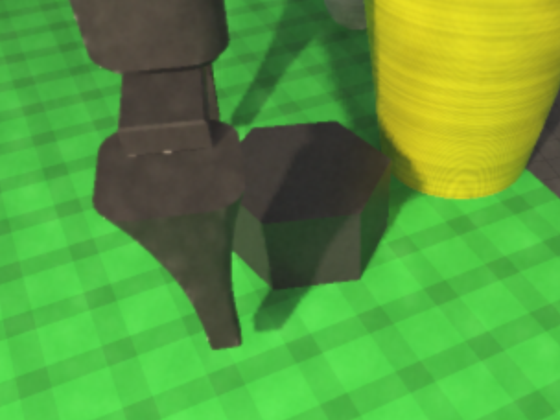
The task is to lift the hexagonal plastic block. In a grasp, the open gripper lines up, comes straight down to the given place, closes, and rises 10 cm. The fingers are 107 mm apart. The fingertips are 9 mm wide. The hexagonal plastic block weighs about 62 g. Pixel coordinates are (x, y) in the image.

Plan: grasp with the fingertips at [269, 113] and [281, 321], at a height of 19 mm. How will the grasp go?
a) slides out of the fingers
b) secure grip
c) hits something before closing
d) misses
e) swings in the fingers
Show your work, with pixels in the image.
Way in: clear.
The fingers overlap it by 10 mm from their tips.
Width at the pads: 51 mm
Once gripped, the pads press on it head-on.
Weight: about 62 g
Center of mass: [305, 202], 11 mm horizontally from the middle of where it's gripped
The pads can hold that.
Answer: b
